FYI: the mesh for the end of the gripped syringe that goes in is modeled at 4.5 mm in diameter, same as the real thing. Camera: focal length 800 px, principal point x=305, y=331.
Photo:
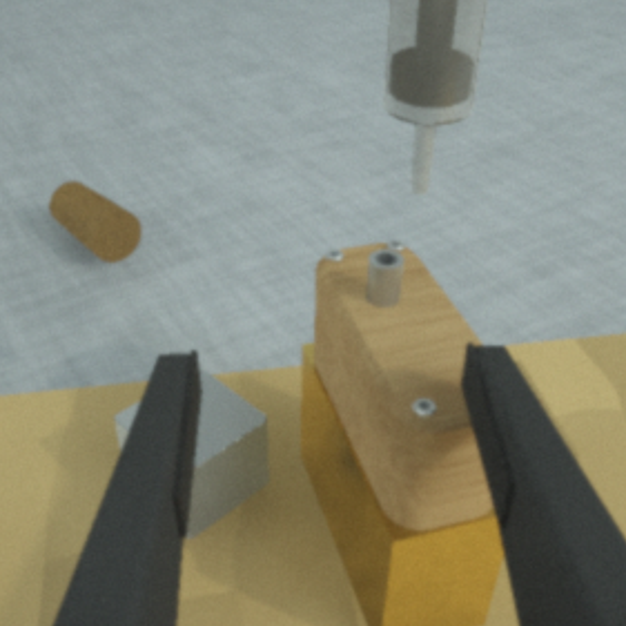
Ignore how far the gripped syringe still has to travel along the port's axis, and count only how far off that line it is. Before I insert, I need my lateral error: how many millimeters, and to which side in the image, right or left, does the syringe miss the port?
5.7 mm, right
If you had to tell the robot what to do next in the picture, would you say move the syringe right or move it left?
I'd say move it left.
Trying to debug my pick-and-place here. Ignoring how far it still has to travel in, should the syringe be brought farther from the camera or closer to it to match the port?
Farther
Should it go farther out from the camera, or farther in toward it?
Farther out from the camera, 2.6 mm.
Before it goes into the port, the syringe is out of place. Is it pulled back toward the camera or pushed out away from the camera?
Pulled back
